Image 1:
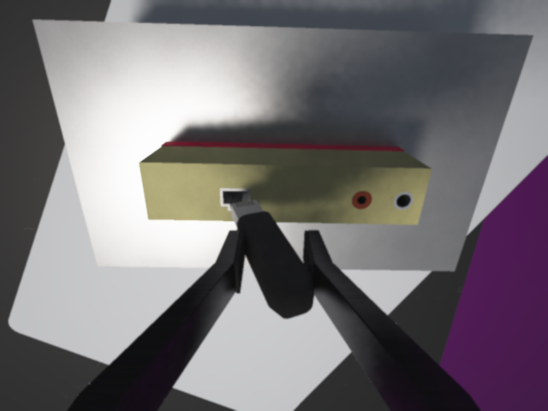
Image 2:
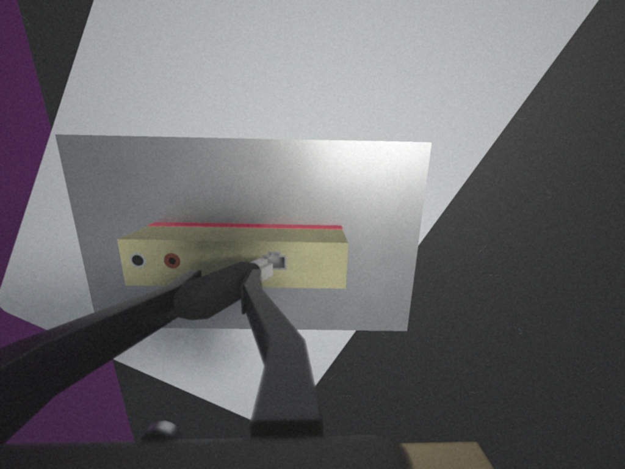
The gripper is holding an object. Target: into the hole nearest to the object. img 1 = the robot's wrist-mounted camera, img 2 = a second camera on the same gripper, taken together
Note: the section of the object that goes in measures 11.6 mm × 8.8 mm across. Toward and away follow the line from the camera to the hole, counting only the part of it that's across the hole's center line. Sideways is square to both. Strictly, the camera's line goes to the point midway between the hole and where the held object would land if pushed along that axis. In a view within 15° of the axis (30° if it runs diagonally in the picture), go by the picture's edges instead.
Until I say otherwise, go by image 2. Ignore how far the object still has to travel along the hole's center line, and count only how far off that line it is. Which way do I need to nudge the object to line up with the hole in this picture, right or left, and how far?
Right, 4.6 mm
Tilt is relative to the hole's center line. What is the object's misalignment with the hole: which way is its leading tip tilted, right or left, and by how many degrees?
Right, 22 degrees
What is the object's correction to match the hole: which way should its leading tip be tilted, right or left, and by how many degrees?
Left, 22 degrees
